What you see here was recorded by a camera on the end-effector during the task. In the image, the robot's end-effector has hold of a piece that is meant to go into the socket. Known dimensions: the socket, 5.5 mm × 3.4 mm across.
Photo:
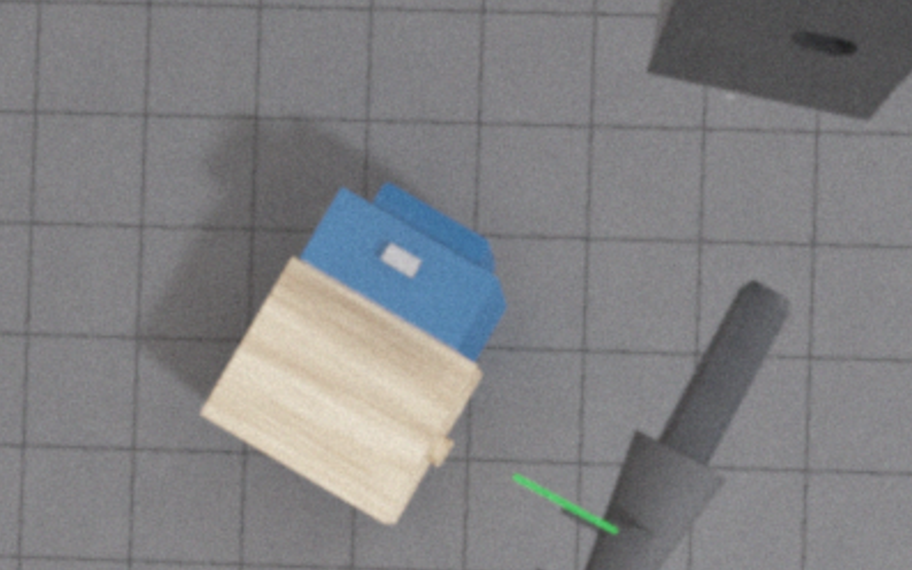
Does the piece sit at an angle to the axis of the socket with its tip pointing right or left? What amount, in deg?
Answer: 18° right

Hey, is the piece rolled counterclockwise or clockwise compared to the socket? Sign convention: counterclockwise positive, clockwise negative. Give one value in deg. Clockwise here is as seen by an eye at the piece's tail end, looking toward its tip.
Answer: 0

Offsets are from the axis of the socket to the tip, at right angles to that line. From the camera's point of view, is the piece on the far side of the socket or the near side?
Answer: The far side

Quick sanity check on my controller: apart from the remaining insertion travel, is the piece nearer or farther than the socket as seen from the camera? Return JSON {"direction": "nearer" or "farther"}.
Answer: {"direction": "farther"}

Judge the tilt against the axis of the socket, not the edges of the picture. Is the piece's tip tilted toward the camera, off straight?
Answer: Yes.

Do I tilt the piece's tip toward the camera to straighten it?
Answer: No.

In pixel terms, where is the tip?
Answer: (770, 290)

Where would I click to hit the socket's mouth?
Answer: (823, 44)

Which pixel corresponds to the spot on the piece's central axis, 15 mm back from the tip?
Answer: (685, 445)

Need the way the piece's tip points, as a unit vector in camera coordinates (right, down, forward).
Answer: [0.47, -0.88, -0.04]

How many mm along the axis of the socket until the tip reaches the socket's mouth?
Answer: 20.9 mm

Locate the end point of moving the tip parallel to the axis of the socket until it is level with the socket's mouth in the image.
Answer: (814, 54)

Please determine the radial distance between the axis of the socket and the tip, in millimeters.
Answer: 2.4
